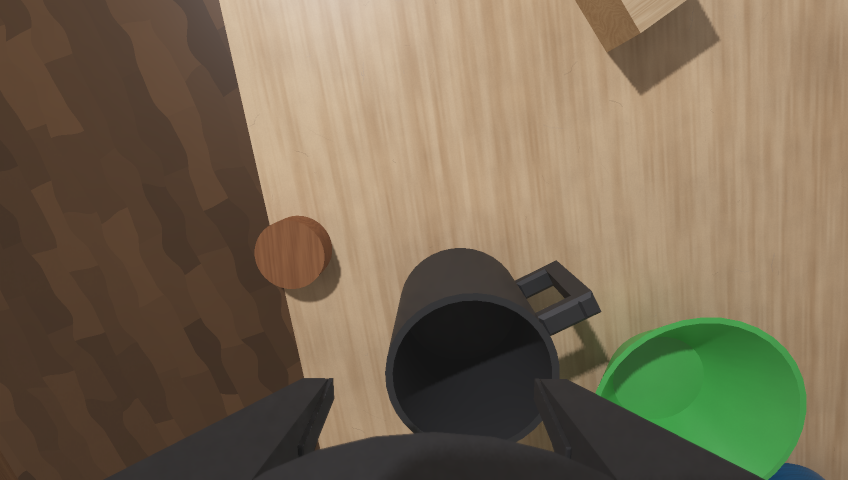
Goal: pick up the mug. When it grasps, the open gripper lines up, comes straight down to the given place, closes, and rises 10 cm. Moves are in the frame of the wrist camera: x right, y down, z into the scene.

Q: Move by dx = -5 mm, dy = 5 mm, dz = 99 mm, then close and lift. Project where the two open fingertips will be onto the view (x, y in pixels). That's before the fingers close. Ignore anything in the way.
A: (363, 335) and (478, 335)

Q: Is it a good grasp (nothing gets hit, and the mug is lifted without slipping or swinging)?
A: Yes
